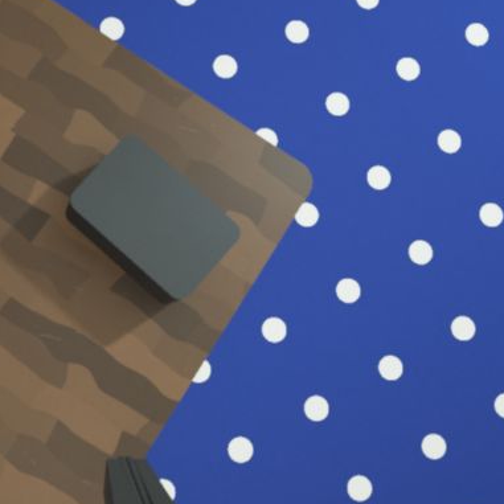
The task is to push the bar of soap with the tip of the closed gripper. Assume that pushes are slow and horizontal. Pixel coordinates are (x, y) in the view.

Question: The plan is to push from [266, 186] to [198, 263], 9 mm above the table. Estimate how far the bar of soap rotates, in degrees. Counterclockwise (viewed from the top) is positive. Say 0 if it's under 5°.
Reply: -28
